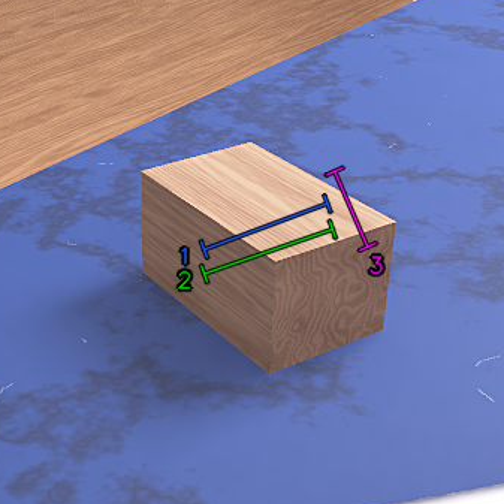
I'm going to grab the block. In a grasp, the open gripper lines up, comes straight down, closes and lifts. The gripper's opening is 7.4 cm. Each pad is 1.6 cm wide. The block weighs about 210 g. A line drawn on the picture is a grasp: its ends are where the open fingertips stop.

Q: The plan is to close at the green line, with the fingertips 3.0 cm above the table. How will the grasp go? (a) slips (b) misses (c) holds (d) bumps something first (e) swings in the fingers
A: c
